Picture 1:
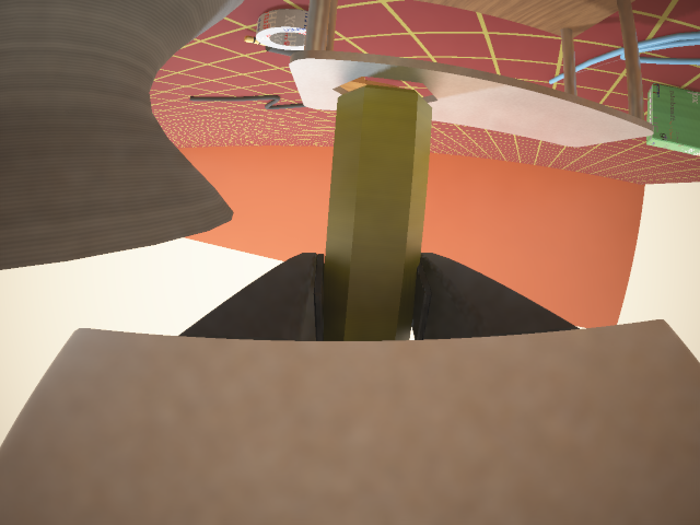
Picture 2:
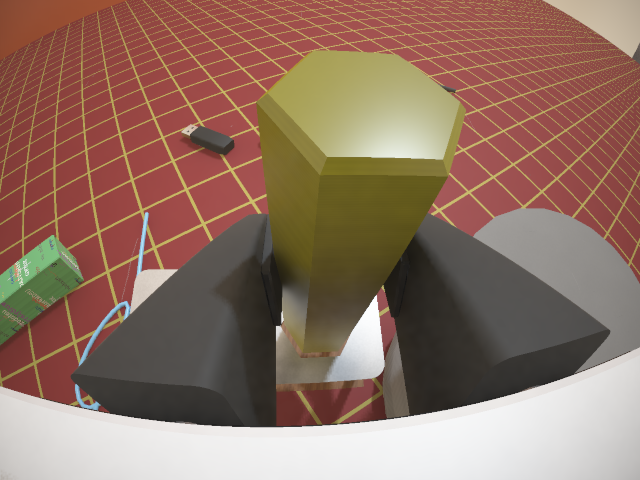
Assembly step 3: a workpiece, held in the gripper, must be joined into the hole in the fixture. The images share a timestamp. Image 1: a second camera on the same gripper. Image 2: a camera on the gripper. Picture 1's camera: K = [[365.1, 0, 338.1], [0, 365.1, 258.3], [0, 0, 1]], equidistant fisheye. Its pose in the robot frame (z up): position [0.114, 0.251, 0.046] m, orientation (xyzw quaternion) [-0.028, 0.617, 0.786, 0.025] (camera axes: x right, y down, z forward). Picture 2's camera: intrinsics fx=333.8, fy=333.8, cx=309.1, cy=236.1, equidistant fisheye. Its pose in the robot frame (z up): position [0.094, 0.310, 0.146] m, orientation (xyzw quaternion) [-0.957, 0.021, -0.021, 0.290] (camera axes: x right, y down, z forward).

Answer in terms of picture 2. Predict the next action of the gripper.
It's lined up and straight, so guide it straight in.
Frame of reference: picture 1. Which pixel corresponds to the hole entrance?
(386, 93)
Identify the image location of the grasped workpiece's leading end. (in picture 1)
(385, 97)
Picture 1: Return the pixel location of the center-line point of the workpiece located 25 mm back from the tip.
(379, 187)
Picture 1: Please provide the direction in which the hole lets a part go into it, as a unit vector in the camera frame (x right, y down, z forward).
[0.07, -0.98, -0.16]
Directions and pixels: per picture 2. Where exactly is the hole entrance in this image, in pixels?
(318, 324)
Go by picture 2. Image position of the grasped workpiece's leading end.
(318, 323)
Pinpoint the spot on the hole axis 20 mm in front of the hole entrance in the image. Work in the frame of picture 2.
(321, 309)
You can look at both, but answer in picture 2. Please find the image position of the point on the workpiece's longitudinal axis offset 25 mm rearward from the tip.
(323, 304)
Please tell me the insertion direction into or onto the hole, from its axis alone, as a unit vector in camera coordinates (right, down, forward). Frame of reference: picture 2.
[-0.03, 0.49, 0.87]
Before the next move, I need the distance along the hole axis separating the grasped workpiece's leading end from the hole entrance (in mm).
1.2
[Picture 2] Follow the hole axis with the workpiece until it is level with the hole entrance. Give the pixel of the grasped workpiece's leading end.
(318, 324)
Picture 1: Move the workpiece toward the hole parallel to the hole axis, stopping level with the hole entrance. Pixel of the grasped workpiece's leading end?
(386, 93)
